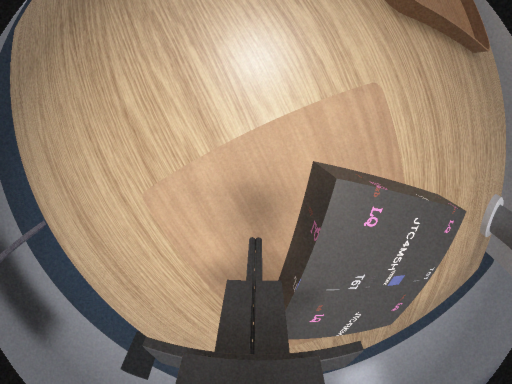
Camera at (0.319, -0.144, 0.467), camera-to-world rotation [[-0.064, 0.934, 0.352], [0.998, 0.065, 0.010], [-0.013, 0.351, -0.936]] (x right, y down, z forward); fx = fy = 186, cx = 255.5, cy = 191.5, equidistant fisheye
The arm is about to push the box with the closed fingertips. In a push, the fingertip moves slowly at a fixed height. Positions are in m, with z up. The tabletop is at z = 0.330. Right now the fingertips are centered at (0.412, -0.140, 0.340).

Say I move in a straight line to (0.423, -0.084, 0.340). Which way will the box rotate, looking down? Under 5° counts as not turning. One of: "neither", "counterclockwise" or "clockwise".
neither

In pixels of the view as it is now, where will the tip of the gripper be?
(316, 254)

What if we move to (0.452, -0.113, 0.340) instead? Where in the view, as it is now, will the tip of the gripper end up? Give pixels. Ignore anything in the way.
(280, 276)
